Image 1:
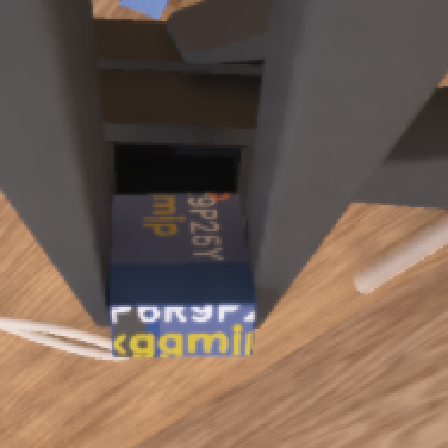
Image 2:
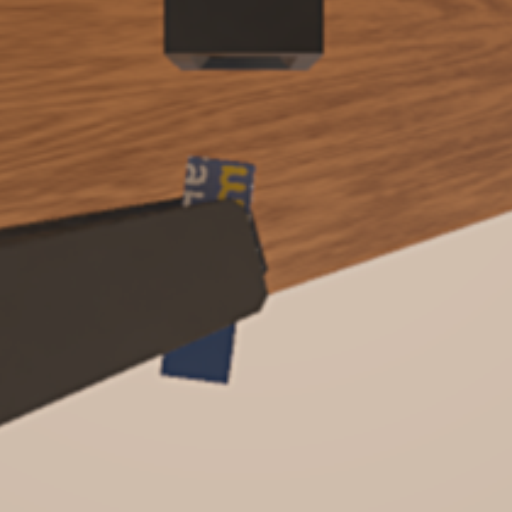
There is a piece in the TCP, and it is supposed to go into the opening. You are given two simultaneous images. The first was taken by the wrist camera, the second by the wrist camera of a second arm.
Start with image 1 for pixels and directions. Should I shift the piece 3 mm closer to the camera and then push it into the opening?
No. That move goes the wrong way. Tilt the piece's back end 3 degrees left and 7 degrees farther from the camera, pivoting on its leading end. Move the piece 3 mm farther from the camera. Then guide it straight in.
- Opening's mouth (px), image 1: (176, 180)
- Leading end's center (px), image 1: (175, 219)
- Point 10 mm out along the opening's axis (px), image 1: (176, 211)
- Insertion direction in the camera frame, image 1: [-0.01, -0.78, 0.63]
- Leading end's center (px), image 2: (224, 160)
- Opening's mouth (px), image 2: (244, 63)
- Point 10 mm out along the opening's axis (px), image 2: (244, 120)
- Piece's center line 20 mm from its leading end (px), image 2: (209, 279)
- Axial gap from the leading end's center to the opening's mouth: 17 mm
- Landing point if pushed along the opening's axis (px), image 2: (224, 63)
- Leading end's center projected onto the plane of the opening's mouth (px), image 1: (176, 166)
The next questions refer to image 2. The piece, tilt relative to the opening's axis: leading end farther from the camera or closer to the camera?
Farther
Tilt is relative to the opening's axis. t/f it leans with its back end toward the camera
true
